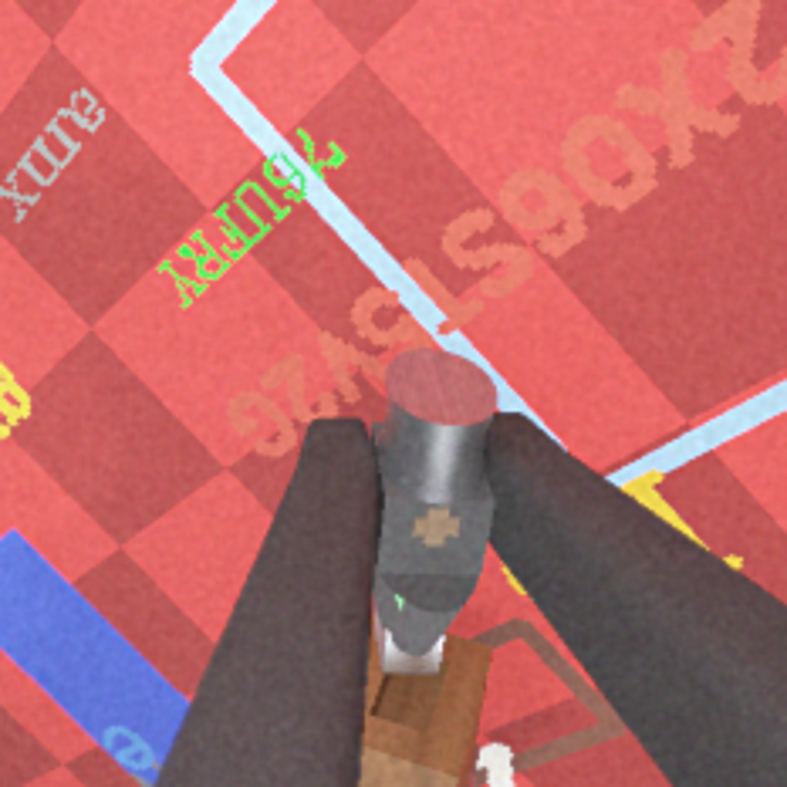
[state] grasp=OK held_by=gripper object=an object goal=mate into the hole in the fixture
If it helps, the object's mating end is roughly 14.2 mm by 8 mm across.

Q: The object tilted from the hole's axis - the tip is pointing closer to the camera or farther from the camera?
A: Closer

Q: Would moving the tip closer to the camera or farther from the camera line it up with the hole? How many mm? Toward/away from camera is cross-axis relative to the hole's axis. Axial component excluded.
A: 0.4 mm closer

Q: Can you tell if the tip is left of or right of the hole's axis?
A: Left

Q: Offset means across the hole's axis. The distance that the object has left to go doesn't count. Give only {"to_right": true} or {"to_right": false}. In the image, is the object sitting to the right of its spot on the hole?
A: {"to_right": false}

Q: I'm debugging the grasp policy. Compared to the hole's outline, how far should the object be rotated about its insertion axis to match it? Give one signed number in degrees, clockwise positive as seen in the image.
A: 21.7°

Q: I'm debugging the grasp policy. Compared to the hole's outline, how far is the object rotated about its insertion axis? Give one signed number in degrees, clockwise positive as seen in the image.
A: -21.7°

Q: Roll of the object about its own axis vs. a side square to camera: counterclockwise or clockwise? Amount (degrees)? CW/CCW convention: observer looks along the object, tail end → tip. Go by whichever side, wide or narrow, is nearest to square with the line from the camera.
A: 12.9 degrees counterclockwise

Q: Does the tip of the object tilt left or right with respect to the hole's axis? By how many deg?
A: 1.1 degrees left

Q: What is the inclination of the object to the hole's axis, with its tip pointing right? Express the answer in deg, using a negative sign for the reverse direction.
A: -1.1
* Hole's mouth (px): [410, 687]
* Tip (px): [403, 641]
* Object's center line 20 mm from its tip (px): [418, 534]
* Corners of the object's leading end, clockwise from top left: [373, 609], [422, 610], [435, 675], [382, 674]
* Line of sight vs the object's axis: 47.3 degrees
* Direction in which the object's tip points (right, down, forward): [-0.04, 0.88, 0.48]
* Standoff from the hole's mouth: 8.8 mm
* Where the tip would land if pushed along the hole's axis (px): [398, 682]
